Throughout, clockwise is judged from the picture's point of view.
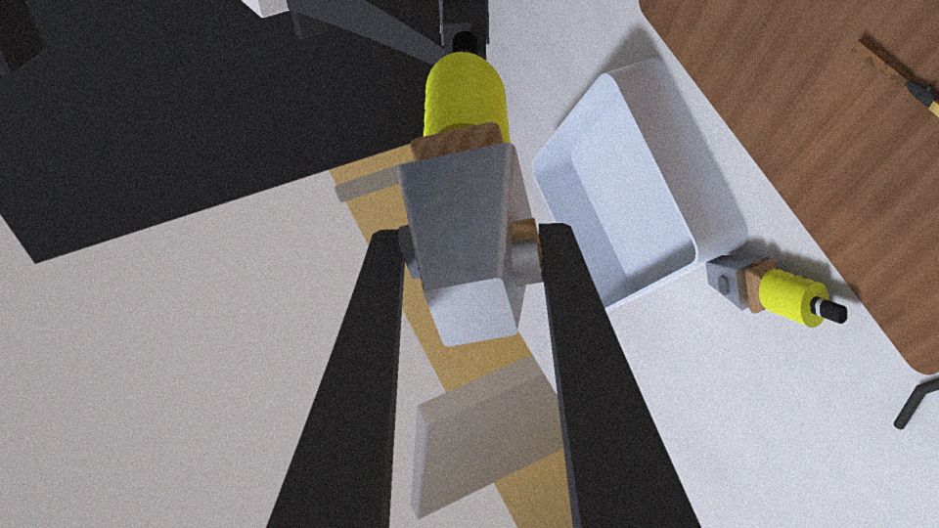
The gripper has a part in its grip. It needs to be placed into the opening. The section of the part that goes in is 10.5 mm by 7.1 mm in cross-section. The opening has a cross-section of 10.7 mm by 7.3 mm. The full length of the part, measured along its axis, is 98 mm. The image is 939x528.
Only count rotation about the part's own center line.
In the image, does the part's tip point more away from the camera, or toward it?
away

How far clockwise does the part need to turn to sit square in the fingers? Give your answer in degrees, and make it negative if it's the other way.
11.4

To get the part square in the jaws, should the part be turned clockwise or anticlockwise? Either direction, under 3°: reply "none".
clockwise
